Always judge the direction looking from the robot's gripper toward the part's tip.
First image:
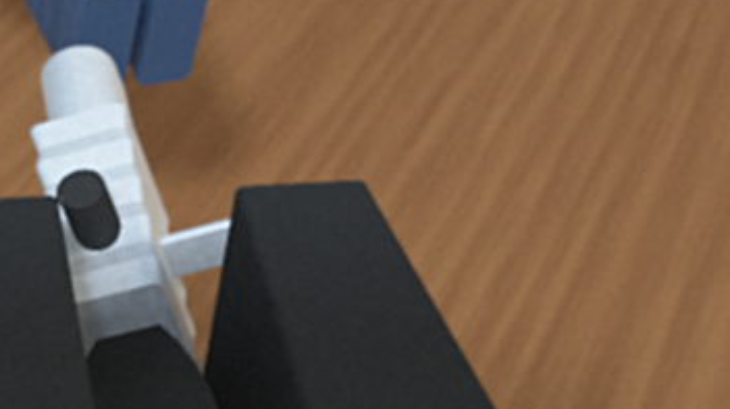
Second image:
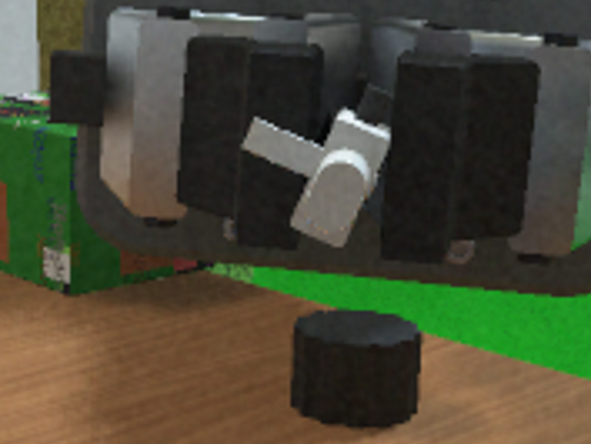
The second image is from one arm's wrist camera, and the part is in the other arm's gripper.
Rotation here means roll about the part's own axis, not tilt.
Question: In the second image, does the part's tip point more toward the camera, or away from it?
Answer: Toward
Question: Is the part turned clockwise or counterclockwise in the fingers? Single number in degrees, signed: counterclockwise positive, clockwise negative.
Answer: 19
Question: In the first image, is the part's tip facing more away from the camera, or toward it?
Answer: Away
